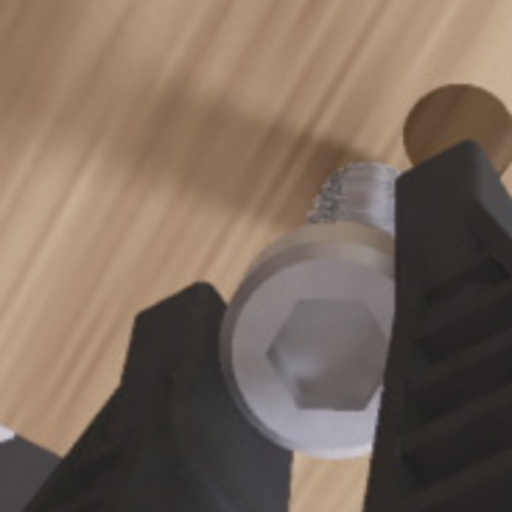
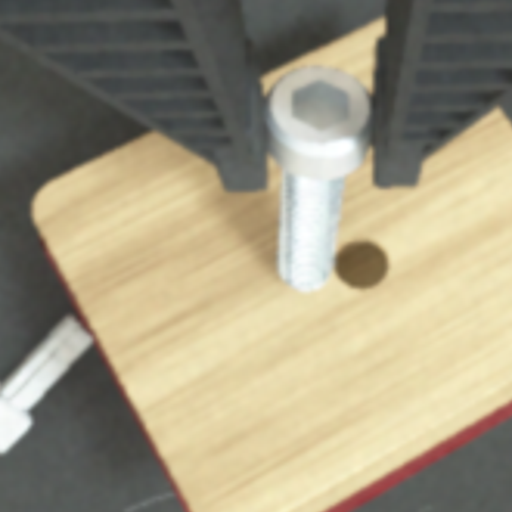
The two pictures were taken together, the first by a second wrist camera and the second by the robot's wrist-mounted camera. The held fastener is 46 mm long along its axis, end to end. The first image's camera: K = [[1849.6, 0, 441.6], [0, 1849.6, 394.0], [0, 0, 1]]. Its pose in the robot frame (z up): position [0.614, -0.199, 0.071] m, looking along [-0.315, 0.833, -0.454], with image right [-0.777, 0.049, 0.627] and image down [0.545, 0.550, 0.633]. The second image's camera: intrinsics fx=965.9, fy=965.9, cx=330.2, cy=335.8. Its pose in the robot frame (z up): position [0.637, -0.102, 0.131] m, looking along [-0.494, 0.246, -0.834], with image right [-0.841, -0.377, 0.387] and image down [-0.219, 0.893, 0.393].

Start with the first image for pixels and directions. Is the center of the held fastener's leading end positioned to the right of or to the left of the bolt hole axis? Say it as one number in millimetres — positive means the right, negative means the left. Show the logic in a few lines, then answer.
Tip at (369, 212), bolt hole at (459, 139)
Gap along the axis ≈ 1.7 mm
Pushed straight in, it lands at (369, 206)
Its miss has a component of 87.5 px to the left
Scale that way ≈ 10.96 px/mm
Offset = 87.5 / 10.96 = 8.0 mm
So: -8.0

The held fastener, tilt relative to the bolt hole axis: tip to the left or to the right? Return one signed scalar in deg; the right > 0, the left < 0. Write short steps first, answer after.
Tip at (369, 212)
30 mm back along its center line: (347, 296)
If it were straight, that would be at (356, 347)
The difference has a component of 10.6 px to the left
At about 13.14 px/mm, that's 10.6 / 13.14 = 0.8 mm
Its back end leans asin(0.8 / 30) = 2° that way, so its tip points to the right
So: +2

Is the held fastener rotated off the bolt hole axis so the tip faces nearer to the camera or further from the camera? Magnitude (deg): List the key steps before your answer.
If it were straight, the held fastener would be seen about 20° from end-on
It's seen about 13° from end-on
Its back end leans 20 - 13 = 7° nearer to the camera, so its tip points further from the camera
So: Further, 7°

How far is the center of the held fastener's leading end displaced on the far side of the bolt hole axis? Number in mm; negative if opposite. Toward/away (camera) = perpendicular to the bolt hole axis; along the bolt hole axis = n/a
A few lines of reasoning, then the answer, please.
The first image: tip at (369, 212), bolt hole at (459, 139)
The second image: tip at (304, 267), bolt hole at (361, 262)
Let g be the gap along the axis, d the offset away from the first image's camera, and s the offset to the right in the first image
s ≈ -8.0 mm
In the first image it looks 6.3 mm out along the axis: 0.3 g + 0.95 d + 0.07 s = 6.3
In the second image it looks -2.3 mm out along the axis: 0.38 g - 0.86 d - 0.35 s = -2.3
Solving: g = 1.7 mm, d = 6.7 mm
So: +6.7
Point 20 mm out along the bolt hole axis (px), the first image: (462, 215)
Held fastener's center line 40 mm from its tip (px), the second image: (317, 131)
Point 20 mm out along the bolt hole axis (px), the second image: (368, 216)
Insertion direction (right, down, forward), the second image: [-0.03, 0.30, 0.95]
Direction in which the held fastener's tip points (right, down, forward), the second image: [-0.07, 0.42, 0.90]
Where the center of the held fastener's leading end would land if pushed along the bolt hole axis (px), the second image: (304, 271)

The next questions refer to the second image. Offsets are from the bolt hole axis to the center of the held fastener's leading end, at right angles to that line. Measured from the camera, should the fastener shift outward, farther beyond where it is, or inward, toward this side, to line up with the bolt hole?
Outward

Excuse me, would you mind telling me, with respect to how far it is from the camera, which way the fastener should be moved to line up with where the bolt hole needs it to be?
Farther from the camera
